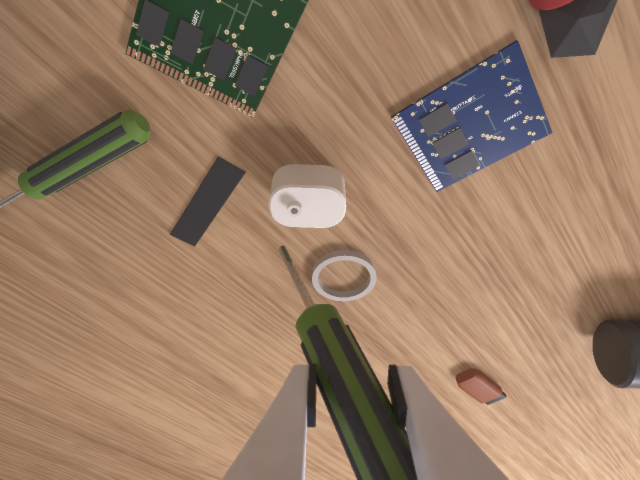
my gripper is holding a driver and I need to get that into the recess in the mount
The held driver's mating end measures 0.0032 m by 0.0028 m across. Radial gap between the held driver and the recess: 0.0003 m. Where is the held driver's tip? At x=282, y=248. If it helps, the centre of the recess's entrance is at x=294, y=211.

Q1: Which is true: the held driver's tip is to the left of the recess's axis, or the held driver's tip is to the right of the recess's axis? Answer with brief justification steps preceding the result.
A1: Tip at x=282, y=248, recess at x=294, y=211
Gap along the axis ≈ 37.0 mm
Pushed straight in, it lands at x=288, y=194
Its miss has a component of 7.8 px to the left
Scale that way ≈ 2.16 px/mm
Offset = 7.8 / 2.16 = 3.6 mm
=> left
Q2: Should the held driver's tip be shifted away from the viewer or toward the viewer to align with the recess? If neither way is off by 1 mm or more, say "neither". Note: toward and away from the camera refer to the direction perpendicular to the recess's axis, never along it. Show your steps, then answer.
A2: Tip at x=282, y=248, recess at x=294, y=211
Gap along the axis ≈ 37.0 mm
Pushed straight in, it lands at x=288, y=194
Its miss has a component of 15.6 px toward the viewer
Scale that way ≈ 1.76 px/mm
Offset = 15.6 / 1.76 = 8.9 mm
=> away
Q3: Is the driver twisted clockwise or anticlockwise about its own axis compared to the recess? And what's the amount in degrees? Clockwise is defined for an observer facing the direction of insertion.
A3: Unclear from this view: probably between 27° clockwise and 16° anticlockwise. A closer look or another angle would help.
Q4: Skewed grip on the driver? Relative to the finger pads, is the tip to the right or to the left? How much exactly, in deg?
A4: 22° left
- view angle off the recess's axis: 36°
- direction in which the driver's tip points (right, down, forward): [-0.36, -0.61, 0.71]
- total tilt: 22°
